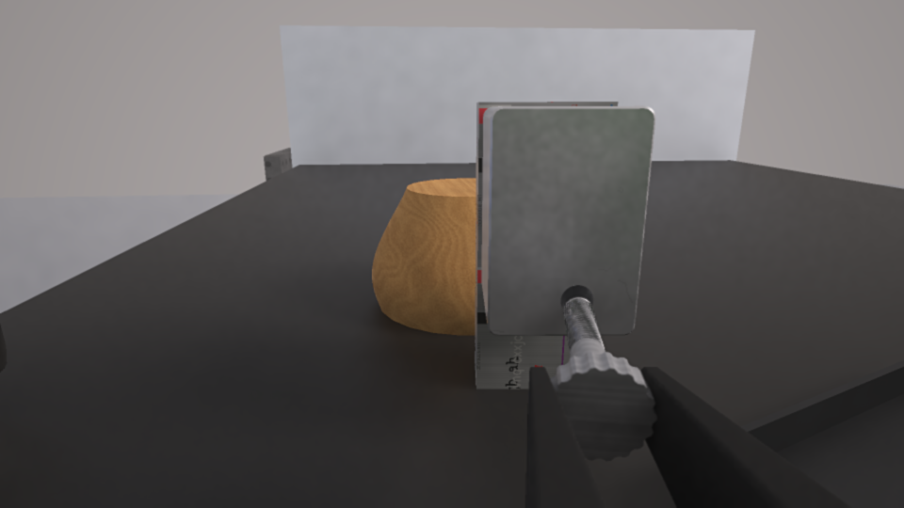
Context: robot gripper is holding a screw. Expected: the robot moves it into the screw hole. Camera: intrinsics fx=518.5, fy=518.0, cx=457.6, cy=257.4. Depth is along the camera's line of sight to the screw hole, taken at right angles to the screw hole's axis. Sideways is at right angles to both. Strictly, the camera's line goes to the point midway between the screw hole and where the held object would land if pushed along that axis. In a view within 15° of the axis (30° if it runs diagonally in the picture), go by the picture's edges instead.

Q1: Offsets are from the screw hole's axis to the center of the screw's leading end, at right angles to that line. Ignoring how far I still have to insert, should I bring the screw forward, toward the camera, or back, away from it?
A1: I should bring it forward.
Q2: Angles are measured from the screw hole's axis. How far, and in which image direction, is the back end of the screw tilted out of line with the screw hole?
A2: 6.8° to the left
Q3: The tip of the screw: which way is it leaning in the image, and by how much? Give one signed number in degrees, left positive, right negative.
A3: -6.8°
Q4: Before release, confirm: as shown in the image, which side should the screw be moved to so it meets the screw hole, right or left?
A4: Right
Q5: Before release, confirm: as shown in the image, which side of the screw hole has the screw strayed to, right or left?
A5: Left
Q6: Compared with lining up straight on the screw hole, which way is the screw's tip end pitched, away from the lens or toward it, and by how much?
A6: Away from the lens, 4.3°
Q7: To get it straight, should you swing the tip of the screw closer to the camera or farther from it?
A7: closer
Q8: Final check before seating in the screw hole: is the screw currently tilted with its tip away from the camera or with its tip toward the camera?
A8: It is tilted with its tip 4.3° away from the camera.
